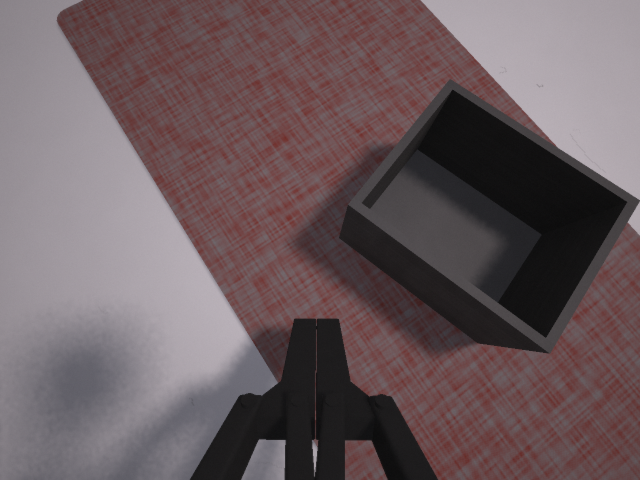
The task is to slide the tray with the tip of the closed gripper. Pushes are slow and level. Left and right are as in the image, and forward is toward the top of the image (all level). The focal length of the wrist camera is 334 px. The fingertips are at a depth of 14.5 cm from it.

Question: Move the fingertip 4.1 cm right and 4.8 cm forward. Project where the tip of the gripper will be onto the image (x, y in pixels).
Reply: (404, 222)

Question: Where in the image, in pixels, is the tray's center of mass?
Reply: (460, 225)

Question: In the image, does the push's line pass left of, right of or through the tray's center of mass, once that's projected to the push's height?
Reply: Left of it

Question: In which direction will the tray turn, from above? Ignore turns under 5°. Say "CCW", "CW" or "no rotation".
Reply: CW

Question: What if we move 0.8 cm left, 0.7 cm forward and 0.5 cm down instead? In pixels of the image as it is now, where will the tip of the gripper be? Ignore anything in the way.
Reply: (298, 311)

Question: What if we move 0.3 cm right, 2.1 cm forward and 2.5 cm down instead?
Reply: (321, 284)

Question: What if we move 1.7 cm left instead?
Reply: (276, 328)

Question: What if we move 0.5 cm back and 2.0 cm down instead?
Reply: (316, 338)

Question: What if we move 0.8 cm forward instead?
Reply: (317, 310)
